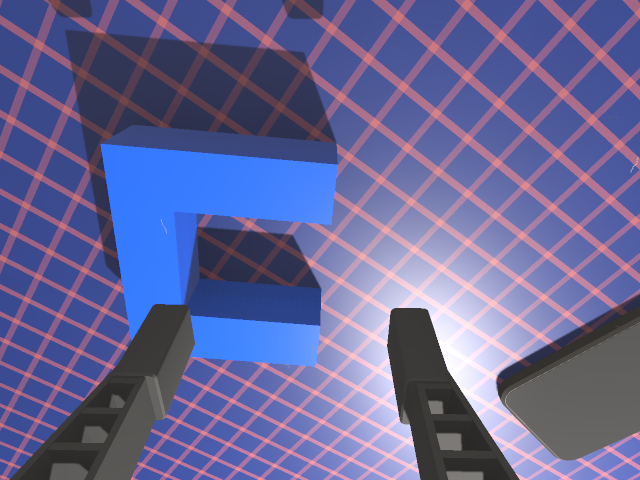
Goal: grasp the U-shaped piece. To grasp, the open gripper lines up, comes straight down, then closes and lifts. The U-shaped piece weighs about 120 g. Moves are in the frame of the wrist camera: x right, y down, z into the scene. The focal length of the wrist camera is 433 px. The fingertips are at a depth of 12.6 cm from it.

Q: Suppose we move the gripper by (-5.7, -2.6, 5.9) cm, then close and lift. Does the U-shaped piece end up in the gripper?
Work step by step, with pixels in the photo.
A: Open fingertips: (99, 237) and (232, 239)
Their height above the table: 0.6 cm
Way in: clear.
The fingers overlap it by 2.1 cm from their tips.
Width at the pads: 2.3 cm
Once gripped, the pads press on it head-on.
Weight: about 120 g
Center of mass: (214, 251), 2.3 cm horizontally from the middle of where it's gripped
The pads can hold that.
Answer: Yes.

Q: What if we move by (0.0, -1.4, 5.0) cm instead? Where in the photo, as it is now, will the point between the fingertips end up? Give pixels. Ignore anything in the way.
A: (298, 267)

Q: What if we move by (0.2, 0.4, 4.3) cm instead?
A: (302, 315)
